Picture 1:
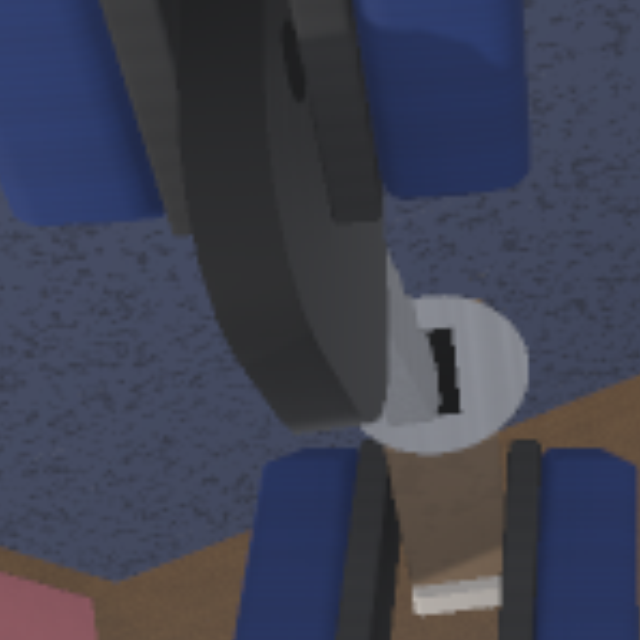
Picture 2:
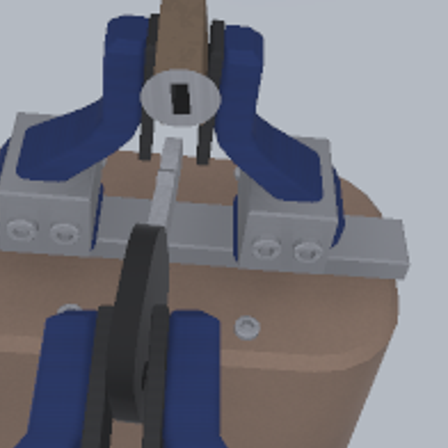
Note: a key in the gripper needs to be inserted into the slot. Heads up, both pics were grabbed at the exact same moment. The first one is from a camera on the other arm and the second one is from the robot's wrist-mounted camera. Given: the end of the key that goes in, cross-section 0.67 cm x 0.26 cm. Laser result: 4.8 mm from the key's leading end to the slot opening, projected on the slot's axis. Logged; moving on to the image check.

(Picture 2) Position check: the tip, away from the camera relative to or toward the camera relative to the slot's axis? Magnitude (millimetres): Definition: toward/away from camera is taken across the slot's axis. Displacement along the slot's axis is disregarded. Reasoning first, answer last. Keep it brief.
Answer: Picture 2: tip at x=174, y=141, slot at x=180, y=99
Picture 1: tip at x=418, y=392, slot at x=435, y=372
Let g be the gap along the axis, d the offset away from picture 2's camera, and s the offset to the right in picture 2
s ≈ -0.5 mm
In picture 2 it looks 6.7 mm out along the axis: 0.69 g + 0.72 d = 6.7
In picture 1 it looks -1.1 mm out along the axis: 0.55 g - 0.82 d - 0.13 s = -1.1
Solving: g = 4.8 mm, d = 4.7 mm
Answer: Away, 4.7 mm
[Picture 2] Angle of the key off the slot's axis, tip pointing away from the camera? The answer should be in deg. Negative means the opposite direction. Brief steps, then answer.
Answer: Tip at x=174, y=141
30 mm back along its center line: x=141, y=317
If it were straight, that would be at x=164, y=301
The difference has a component of 20.9 px away from the camera
At about 4.06 px/mm, that's 20.9 / 4.06 = 5.1 mm
Its rear end leans asin(5.1 / 30) = 10° that way, so its tip points toward the camera
Answer: -10
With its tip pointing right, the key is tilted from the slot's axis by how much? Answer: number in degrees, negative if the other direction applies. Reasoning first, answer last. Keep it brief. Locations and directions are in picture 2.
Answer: Tip at x=174, y=141
30 mm back along its center line: x=141, y=317
If it were straight, that would be at x=164, y=301
The difference has a component of 22.4 px left
At about 7.3 px/mm, that's 22.4 / 7.3 = 3.1 mm
Its rear end leans asin(3.1 / 30) = 6° that way, so its tip points right
Answer: 6
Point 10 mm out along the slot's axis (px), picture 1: x=423, y=285
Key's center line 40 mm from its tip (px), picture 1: x=242, y=44
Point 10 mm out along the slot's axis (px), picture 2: x=177, y=144
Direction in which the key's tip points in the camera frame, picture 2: [0.11, -0.81, 0.57]
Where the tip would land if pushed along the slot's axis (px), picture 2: x=176, y=119
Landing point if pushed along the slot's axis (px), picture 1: x=424, y=432
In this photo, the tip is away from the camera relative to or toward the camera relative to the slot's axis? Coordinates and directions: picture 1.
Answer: Toward
